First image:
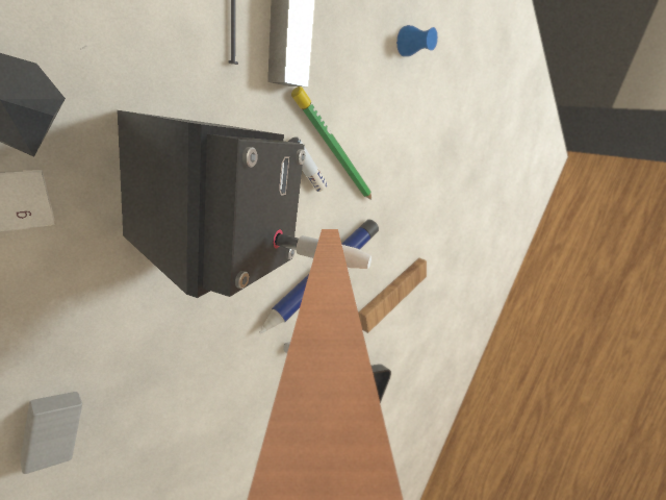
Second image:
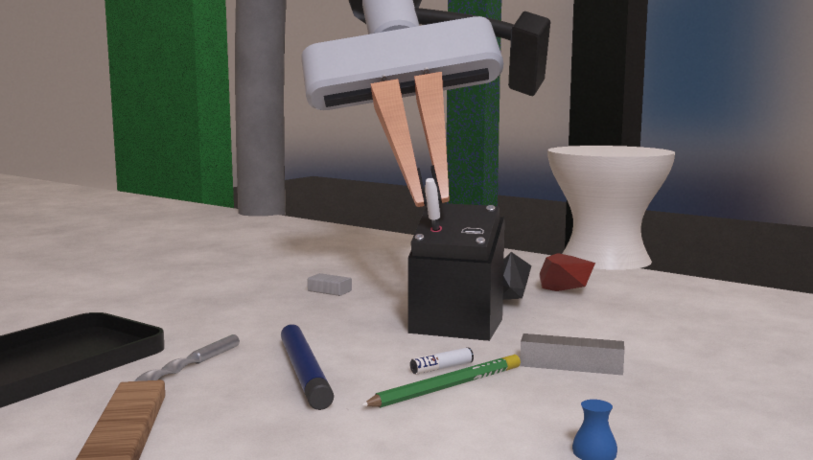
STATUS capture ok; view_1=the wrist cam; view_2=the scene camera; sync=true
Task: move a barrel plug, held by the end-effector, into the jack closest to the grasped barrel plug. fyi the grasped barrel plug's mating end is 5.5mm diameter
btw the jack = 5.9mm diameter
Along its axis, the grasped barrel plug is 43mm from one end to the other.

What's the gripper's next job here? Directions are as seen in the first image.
It's lined up and straight, so slide it straight in.
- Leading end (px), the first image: [278, 239]
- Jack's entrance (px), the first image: [278, 239]
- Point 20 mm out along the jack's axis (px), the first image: [319, 249]
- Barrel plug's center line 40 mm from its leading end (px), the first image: [363, 260]
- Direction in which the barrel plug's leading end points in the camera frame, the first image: [-0.93, -0.23, 0.29]
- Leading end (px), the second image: [435, 228]
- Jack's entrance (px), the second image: [436, 228]
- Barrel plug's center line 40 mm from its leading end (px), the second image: [430, 183]
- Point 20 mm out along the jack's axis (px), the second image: [433, 206]
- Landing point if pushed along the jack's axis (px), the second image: [435, 228]
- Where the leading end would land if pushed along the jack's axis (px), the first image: [278, 239]
